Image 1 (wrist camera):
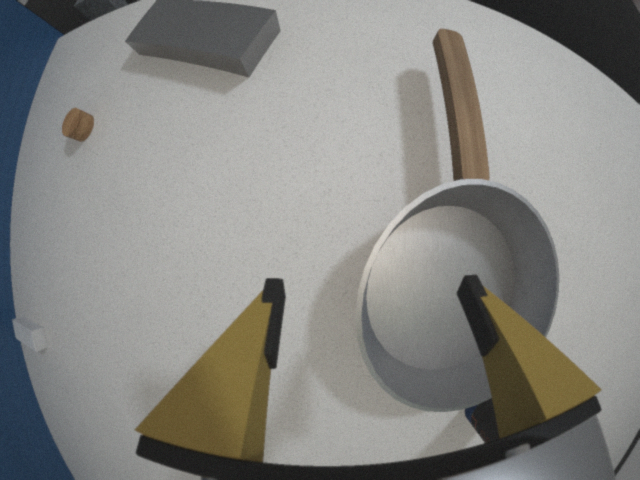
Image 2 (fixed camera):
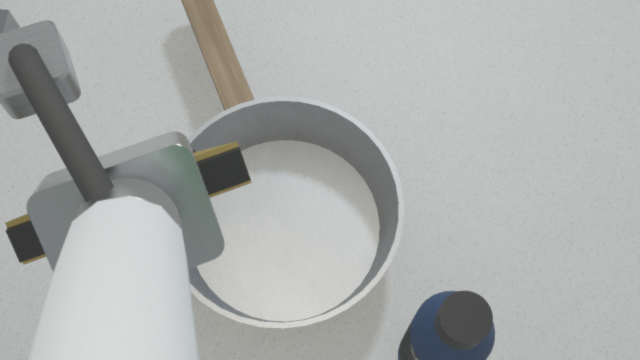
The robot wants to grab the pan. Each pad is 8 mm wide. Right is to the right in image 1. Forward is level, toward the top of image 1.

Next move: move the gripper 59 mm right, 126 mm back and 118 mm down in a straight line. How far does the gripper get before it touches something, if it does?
About 119 mm
